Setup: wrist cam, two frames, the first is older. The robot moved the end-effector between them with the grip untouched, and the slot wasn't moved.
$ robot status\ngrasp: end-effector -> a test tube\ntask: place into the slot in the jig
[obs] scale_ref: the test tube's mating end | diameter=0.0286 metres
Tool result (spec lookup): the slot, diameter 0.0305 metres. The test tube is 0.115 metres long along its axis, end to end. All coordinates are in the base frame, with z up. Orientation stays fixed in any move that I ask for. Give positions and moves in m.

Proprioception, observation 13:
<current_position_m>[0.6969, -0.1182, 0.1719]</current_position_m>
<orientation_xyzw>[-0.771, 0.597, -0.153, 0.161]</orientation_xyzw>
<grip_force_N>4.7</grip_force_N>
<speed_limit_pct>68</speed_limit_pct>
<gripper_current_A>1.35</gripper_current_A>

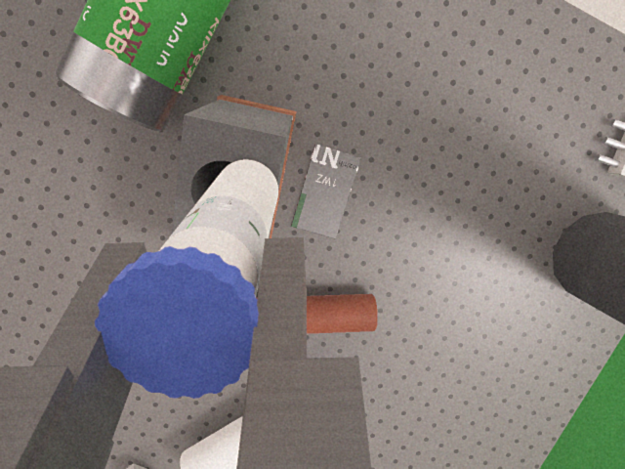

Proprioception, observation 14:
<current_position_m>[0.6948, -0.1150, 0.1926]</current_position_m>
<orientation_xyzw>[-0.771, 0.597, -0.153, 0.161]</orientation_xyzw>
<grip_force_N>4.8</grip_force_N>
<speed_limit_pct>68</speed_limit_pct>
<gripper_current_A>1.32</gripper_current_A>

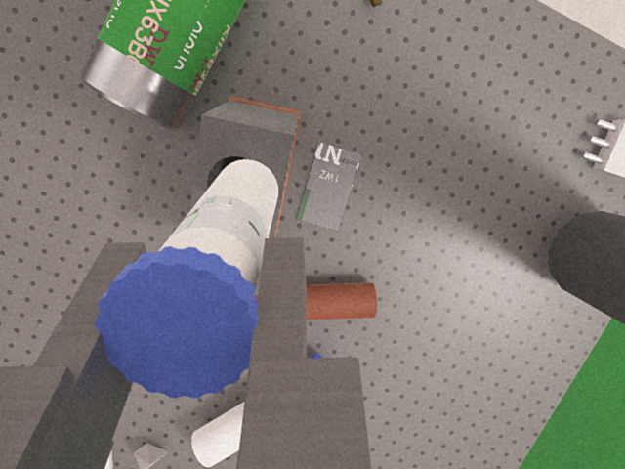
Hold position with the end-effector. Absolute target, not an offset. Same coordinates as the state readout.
[0.6948, -0.1150, 0.1926]
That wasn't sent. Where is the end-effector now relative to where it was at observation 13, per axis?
[-0.0021, 0.0032, 0.0207]
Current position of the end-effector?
[0.6948, -0.1150, 0.1926]
